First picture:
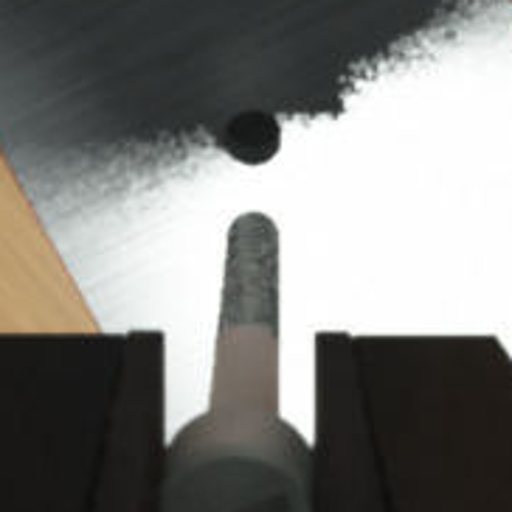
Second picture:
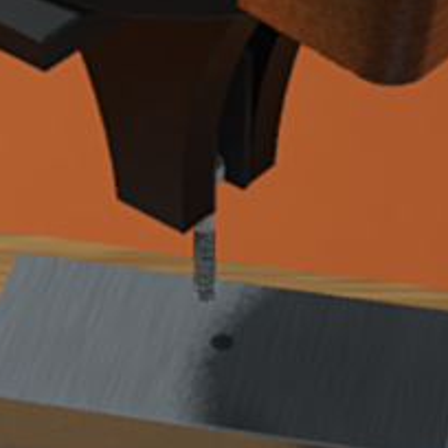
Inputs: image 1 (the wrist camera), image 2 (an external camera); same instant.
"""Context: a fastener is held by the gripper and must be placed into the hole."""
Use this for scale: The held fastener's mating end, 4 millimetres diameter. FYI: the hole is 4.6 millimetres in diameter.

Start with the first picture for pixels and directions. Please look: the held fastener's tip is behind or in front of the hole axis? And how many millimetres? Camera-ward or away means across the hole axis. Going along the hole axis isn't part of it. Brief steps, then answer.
The first picture: leading end at (253, 234), hole at (253, 138)
The second picture: leading end at (205, 295), hole at (221, 342)
Let g be the gap along the axis, d the offset away from the first picture's camera, and s the offset to the right in the first picture
s ≈ 0.0 mm
In the first picture it looks 6.6 mm out along the axis: 0.32 g + 0.95 d = 6.6
In the second picture it looks 8.6 mm out along the axis: 0.75 g + 0.42 d - 0.52 s = 8.6
Solving: g = 9.3 mm, d = 3.8 mm
Answer: behind, 3.8 mm
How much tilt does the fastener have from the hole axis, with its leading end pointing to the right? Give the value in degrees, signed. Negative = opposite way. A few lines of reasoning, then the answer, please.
Leading end at (253, 234)
20 mm back along its center line: (244, 398)
If it were straight, that would be at (254, 384)
The difference has a component of 9.7 px to the left
At about 18.71 px/mm, that's 9.7 / 18.71 = 0.5 mm
Its tail end leans asin(0.5 / 20) = 1° that way, so its leading end points to the right
Answer: 1
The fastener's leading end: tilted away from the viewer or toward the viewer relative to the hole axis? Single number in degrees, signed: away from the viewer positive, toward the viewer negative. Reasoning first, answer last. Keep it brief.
If it were straight, the fastener would be seen about 23° from end-on
It's seen about 25° from end-on
Its tail end leans 25 - 23 = 2° away from the viewer, so its leading end points toward the viewer
Answer: -2
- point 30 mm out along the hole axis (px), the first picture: (253, 322)
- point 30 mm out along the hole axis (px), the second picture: (221, 215)
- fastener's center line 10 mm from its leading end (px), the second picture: (204, 252)
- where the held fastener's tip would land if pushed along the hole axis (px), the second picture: (206, 333)
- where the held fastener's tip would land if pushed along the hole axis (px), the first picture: (253, 185)
